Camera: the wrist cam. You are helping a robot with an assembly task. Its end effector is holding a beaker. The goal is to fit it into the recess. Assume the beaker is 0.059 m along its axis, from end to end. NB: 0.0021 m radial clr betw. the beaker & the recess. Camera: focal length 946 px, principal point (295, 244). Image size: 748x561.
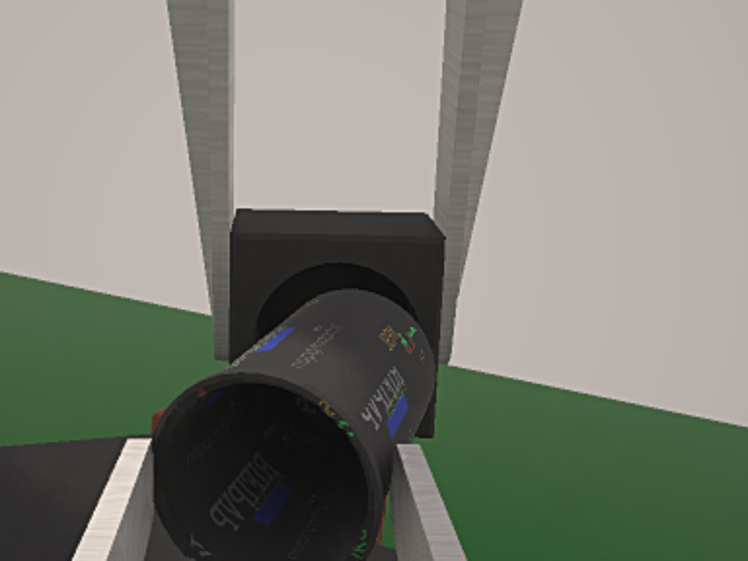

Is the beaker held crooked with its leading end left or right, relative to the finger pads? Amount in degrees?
Right, 20°
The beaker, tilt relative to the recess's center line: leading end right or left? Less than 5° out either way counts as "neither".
Right
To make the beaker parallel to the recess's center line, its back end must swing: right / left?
Right
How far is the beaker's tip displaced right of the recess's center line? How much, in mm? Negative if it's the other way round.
3.1
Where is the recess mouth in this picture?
(337, 344)
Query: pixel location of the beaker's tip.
(355, 366)
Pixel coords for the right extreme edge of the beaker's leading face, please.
(434, 360)
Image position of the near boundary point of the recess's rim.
(321, 264)
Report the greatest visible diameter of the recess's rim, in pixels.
168 px
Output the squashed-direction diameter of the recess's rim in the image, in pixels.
159 px
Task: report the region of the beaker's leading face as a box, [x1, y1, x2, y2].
[280, 289, 435, 441]
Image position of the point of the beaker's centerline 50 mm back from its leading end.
(278, 466)
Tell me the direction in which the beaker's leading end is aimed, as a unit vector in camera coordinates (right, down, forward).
[0.33, -0.22, 0.92]
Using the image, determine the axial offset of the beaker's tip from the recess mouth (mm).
15.4 mm
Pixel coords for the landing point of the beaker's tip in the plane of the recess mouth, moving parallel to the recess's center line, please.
(350, 344)
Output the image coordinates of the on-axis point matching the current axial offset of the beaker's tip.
(341, 366)
